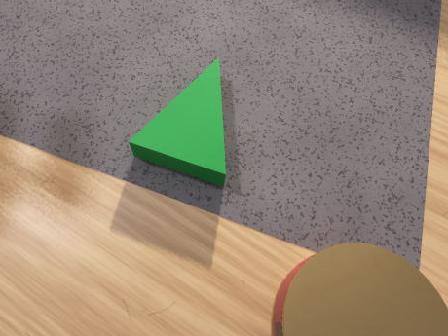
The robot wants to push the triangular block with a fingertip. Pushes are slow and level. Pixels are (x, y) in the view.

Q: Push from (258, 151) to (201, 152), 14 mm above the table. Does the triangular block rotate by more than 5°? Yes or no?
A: Yes
